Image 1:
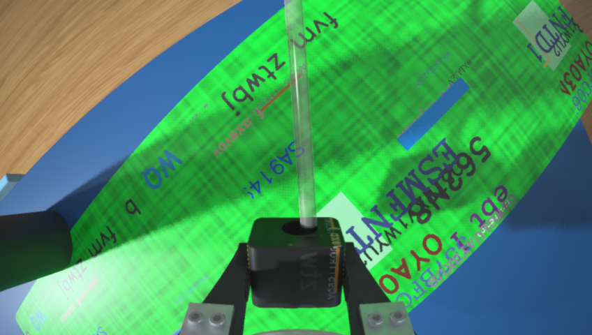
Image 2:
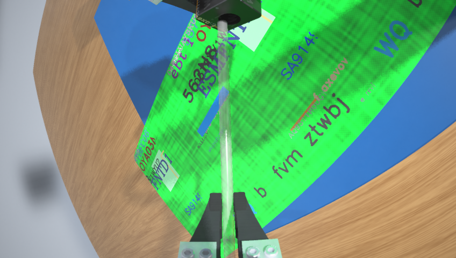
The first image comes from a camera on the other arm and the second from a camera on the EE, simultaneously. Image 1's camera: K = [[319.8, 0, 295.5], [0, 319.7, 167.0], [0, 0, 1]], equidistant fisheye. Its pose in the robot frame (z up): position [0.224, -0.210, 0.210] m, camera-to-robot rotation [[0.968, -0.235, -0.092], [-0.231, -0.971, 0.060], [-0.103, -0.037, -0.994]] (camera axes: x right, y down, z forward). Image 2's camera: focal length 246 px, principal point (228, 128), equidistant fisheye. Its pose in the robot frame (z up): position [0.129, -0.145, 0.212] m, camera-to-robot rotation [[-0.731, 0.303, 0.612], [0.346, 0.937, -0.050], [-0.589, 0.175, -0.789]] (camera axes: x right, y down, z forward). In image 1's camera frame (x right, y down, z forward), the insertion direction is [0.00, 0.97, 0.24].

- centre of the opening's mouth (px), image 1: (299, 227)
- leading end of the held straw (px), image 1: (308, 224)
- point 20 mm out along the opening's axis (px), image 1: (299, 185)
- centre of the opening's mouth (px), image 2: (229, 19)
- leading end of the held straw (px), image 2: (222, 22)
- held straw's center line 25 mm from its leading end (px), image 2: (223, 52)
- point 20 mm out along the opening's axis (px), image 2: (228, 43)
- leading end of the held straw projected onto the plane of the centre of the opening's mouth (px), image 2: (222, 19)
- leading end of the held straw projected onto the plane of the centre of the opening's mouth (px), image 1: (308, 230)
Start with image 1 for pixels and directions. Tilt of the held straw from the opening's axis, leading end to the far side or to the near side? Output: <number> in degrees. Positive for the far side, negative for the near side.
0
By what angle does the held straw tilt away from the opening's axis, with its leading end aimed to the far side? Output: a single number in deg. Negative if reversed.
0
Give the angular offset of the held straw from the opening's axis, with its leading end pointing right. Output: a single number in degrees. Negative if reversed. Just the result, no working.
+4
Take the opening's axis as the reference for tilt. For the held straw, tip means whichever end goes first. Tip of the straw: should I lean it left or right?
Left.
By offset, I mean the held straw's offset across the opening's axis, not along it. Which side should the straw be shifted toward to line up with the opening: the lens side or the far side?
the far side
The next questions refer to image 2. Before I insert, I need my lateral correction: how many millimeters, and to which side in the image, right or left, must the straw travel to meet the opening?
5 mm, right
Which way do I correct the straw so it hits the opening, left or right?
right
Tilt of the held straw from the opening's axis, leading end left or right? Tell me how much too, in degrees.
3° left
